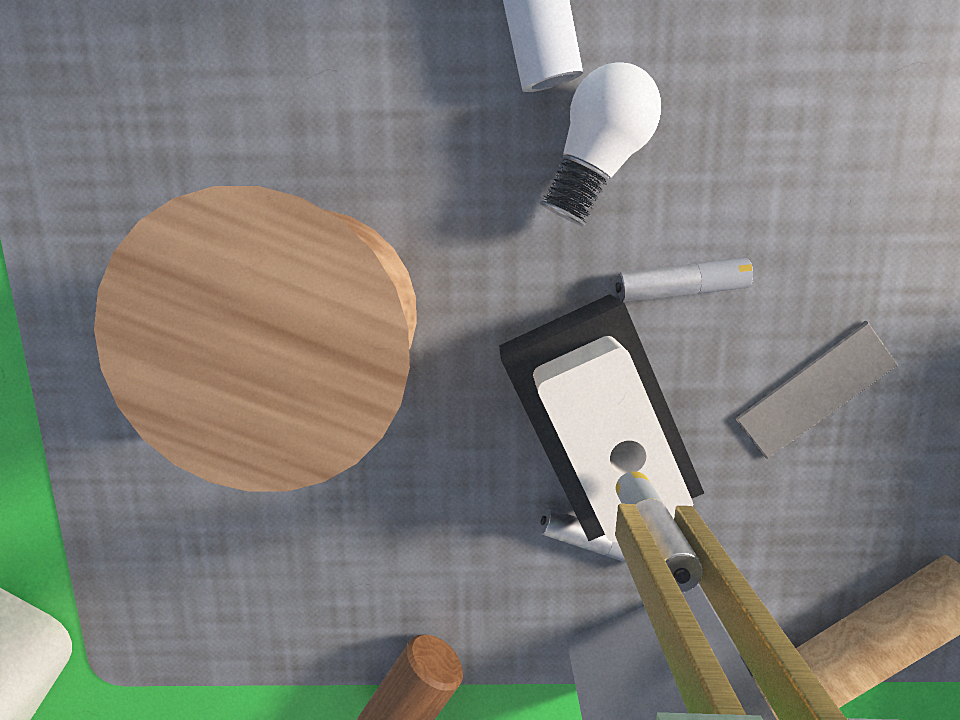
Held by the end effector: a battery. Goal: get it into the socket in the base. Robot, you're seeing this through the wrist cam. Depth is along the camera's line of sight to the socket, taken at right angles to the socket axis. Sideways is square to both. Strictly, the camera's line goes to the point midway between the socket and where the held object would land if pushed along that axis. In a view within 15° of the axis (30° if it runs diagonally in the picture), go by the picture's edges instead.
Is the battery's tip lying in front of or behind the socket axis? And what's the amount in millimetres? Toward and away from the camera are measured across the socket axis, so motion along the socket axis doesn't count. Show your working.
Tip at (632, 486), socket at (628, 457)
Gap along the axis ≈ 6.6 mm
Pushed straight in, it lands at (627, 477)
Its miss has a component of 17.0 px away from the viewer
Scale that way ≈ 2.94 px/mm
Offset = 17.0 / 2.94 = 5.8 mm
Answer: behind, 5.8 mm

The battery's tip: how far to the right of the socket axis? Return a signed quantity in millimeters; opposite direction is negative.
-3.3
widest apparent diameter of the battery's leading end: 34 px
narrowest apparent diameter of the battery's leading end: 30 px
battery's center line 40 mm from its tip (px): (675, 563)
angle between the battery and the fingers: 0°
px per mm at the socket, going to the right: 3.2
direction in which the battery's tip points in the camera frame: [0.00, -0.24, 0.97]
